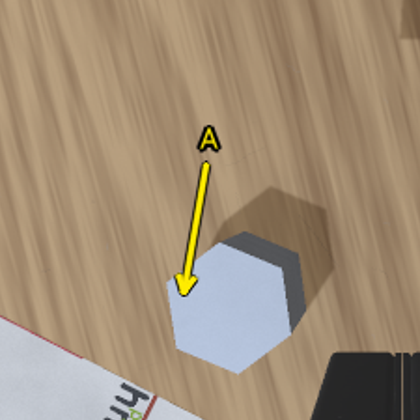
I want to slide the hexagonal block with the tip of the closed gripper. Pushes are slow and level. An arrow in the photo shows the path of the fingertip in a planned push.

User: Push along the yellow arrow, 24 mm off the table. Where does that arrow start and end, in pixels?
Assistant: From (206, 165) to (183, 292)

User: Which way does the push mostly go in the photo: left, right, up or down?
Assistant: down

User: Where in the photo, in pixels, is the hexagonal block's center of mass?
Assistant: (241, 297)

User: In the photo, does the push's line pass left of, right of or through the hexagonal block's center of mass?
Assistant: Left of it

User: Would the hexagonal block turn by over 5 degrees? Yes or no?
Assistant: Yes
